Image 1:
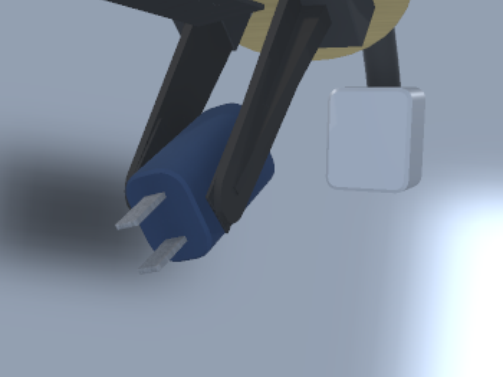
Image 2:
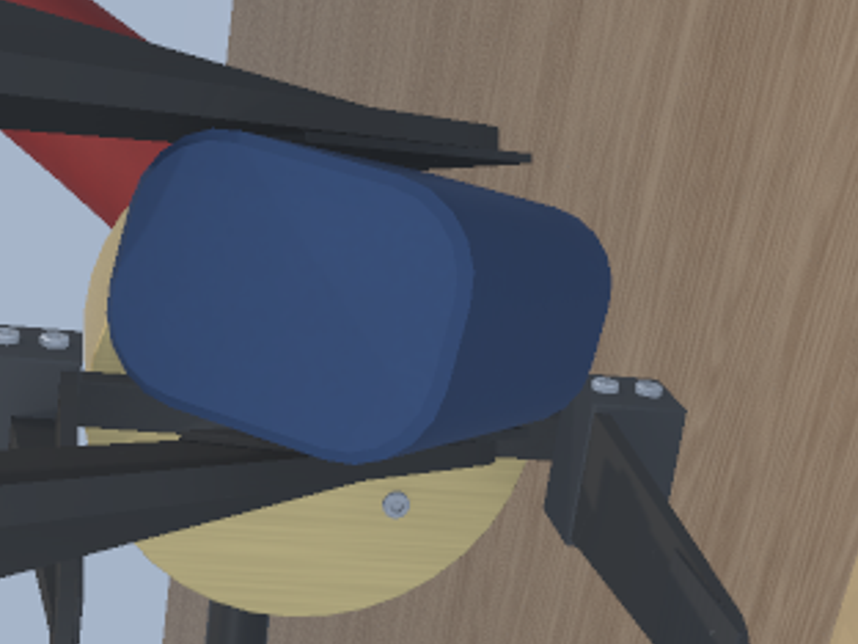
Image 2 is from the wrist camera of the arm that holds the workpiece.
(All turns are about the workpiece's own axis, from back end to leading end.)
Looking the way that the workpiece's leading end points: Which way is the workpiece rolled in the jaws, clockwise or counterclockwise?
clockwise
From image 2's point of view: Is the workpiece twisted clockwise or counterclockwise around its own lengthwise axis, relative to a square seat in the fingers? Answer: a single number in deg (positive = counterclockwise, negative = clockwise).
-15
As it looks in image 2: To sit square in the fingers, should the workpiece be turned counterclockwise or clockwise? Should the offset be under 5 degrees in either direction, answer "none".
counterclockwise
